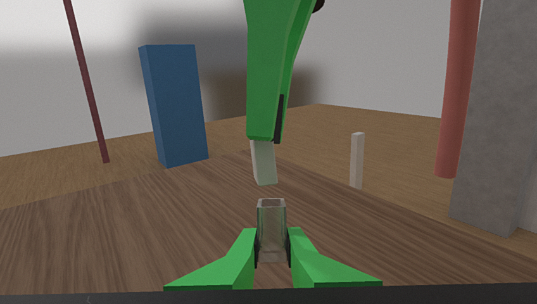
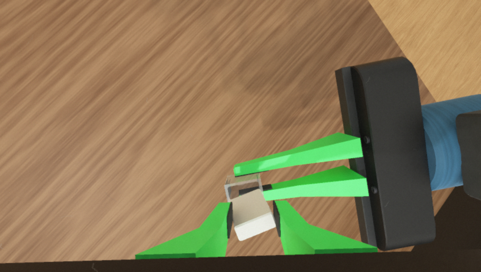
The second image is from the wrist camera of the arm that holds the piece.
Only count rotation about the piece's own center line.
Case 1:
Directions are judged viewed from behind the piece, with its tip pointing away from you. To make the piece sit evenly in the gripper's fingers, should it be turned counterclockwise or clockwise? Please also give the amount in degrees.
Clockwise, 17 deg
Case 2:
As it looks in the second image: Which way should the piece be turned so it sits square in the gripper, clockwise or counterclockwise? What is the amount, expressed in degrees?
Clockwise, 17 deg
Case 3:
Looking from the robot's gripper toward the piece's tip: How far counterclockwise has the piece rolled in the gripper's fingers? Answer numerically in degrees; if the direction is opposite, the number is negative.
+17
